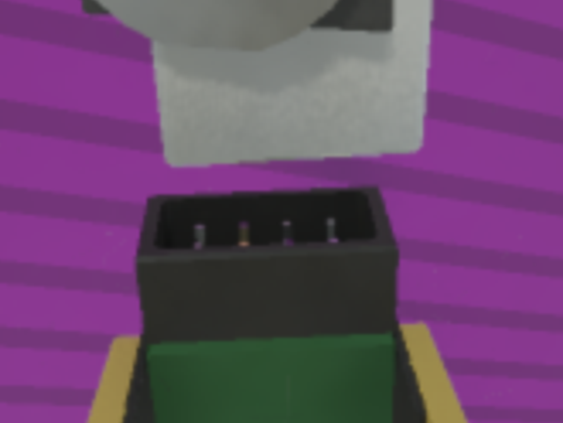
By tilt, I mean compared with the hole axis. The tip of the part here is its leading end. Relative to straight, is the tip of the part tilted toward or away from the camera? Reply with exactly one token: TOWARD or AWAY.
AWAY
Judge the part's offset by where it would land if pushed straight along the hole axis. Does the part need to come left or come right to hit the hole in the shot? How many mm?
Left, 2.4 mm
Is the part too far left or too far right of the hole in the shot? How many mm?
Right, 2.4 mm
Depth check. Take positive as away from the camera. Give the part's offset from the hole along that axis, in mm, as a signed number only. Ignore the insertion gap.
-7.6
